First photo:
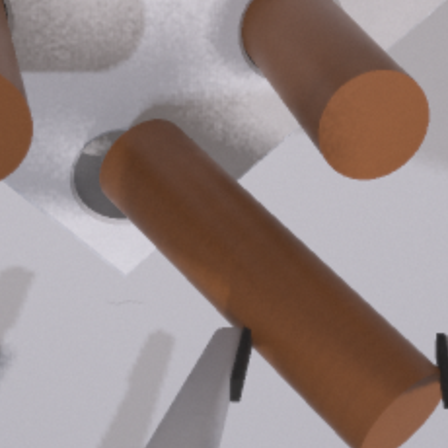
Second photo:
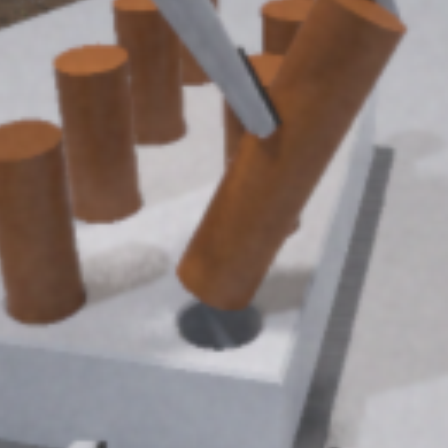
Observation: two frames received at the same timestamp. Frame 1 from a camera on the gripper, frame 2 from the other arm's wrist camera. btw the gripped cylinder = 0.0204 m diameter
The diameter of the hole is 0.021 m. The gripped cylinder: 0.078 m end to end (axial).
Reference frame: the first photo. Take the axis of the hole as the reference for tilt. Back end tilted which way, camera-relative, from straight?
Away from the camera.
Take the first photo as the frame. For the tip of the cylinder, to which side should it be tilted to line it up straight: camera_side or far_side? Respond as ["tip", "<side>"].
["tip", "far_side"]
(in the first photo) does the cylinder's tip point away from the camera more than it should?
no
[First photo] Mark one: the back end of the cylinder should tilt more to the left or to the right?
left
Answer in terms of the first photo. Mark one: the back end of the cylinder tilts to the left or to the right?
right
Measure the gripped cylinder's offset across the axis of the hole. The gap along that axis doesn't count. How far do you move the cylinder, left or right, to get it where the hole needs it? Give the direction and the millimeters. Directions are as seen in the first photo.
4 mm left
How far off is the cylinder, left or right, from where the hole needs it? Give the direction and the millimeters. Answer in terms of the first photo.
4 mm right
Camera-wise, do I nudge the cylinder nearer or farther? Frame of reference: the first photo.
farther
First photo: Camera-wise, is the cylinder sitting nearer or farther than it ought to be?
nearer
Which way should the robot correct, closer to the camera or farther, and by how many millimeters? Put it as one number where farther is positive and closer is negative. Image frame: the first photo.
+5 mm
